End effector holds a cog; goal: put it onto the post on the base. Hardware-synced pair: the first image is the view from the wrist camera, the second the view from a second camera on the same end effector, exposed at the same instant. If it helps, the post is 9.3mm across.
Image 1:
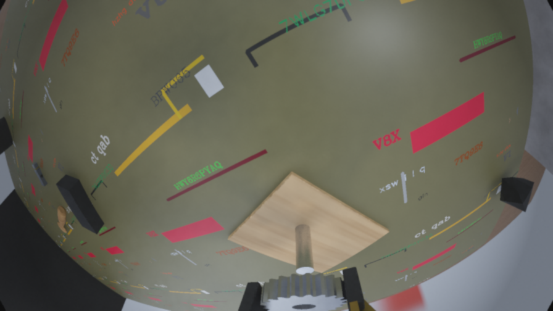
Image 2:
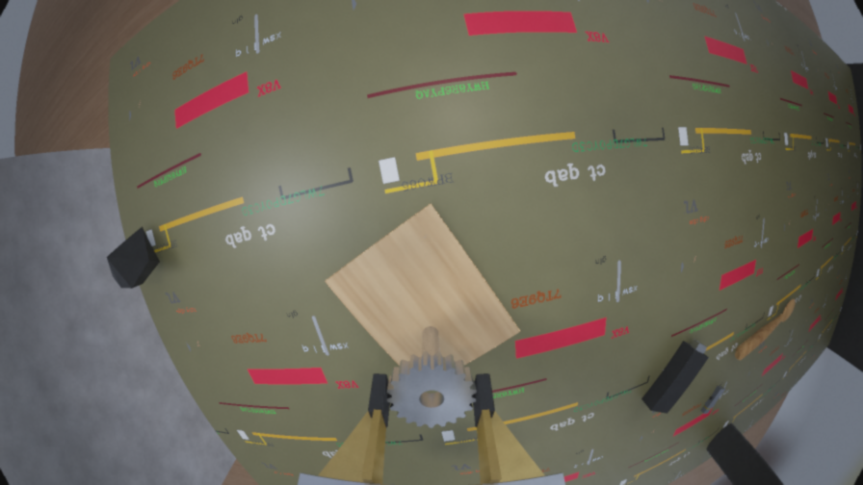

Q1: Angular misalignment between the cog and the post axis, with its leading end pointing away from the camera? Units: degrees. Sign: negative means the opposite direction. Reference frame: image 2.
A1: 0
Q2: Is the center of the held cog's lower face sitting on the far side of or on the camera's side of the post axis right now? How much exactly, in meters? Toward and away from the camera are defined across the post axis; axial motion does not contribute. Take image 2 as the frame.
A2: far side, 0.0039 m
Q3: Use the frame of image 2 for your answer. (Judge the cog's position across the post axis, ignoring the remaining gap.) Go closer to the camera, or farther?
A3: Closer.
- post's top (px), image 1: [305, 270]
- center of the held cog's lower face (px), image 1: [303, 288]
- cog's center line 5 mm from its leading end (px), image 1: [303, 297]
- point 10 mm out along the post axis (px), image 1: [305, 287]
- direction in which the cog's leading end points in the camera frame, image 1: [0.05, -0.52, 0.85]
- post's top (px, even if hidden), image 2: [430, 363]
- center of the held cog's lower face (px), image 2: [431, 384]
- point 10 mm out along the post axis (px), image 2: [430, 376]
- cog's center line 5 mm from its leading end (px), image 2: [431, 392]
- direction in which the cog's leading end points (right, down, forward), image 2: [-0.02, -0.24, 0.97]
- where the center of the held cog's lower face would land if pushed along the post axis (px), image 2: [431, 369]
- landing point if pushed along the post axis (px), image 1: [302, 268]
